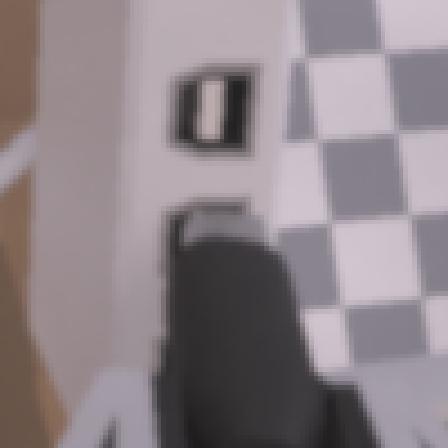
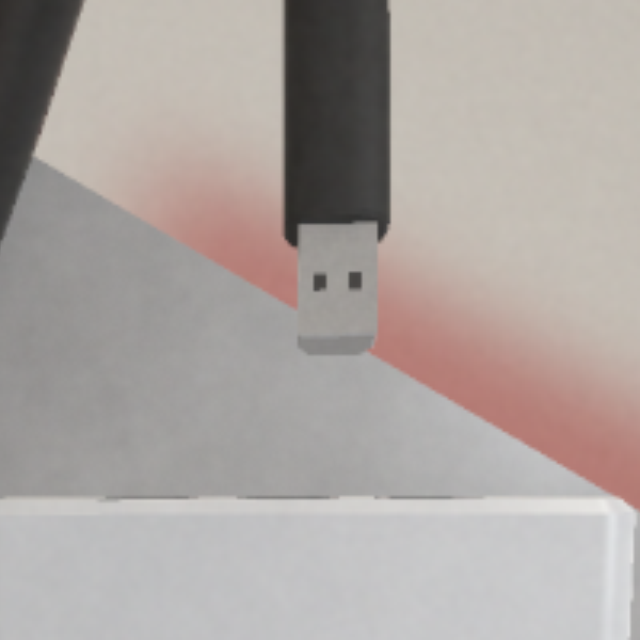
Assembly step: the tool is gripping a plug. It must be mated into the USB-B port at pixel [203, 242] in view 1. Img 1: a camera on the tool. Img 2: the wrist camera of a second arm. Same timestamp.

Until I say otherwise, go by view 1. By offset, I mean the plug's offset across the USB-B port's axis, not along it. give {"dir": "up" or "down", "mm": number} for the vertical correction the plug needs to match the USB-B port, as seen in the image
{"dir": "down", "mm": 5.3}

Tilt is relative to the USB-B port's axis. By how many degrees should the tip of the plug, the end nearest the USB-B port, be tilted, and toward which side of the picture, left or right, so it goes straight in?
11.1° to the left

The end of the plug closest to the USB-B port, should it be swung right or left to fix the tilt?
It should be swung left.

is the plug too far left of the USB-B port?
yes
